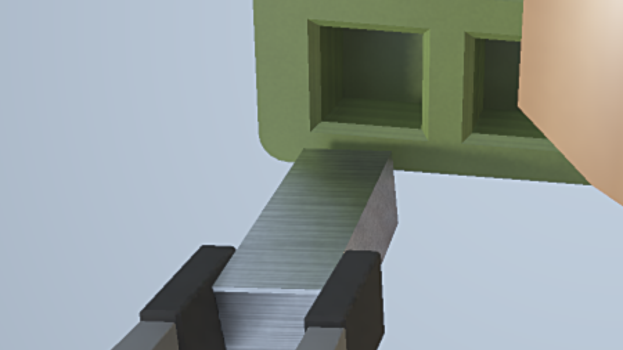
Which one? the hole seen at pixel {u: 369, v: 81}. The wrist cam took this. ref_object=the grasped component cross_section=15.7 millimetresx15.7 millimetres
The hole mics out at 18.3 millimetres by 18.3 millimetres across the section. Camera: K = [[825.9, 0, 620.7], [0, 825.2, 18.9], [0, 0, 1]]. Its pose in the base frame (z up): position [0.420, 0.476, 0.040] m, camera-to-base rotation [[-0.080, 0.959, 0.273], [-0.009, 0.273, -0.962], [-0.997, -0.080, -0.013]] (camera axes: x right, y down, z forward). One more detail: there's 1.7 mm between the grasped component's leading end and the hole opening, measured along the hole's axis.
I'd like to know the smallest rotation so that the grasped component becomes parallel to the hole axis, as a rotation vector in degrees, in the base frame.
[1, 0, 8]

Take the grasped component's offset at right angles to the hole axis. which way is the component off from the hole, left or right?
left

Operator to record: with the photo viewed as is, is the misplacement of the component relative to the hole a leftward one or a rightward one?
Leftward

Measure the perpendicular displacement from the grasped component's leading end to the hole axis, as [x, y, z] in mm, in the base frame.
[-19.8, 0.0, -2.5]

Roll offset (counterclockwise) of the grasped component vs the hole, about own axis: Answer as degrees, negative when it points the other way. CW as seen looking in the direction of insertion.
+2.6

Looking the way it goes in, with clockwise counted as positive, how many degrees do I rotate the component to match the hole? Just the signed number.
+2.6

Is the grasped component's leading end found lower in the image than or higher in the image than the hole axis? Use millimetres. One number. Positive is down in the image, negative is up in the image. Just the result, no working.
+19.5

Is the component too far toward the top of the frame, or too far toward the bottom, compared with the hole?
Too far toward the bottom

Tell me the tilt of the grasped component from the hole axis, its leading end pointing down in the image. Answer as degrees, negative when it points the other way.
-7.7

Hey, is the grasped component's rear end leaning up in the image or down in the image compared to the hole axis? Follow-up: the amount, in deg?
Down, 7.7 deg

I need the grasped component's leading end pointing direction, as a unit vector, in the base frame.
[-0.13, -0.99, 0.02]

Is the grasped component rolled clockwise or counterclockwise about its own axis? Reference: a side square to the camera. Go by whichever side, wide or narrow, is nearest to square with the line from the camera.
Counterclockwise

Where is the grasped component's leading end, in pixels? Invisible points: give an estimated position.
(352, 185)

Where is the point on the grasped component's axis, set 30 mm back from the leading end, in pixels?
(291, 302)

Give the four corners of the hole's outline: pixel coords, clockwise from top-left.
(316, 28), (421, 36), (419, 132), (318, 124)

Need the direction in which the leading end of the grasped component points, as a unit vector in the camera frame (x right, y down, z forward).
[0.00, -0.40, 0.92]

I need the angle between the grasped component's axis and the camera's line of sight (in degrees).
38.7 deg

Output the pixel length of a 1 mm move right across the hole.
5.6

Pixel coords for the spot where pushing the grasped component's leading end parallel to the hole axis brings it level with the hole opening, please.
(355, 180)
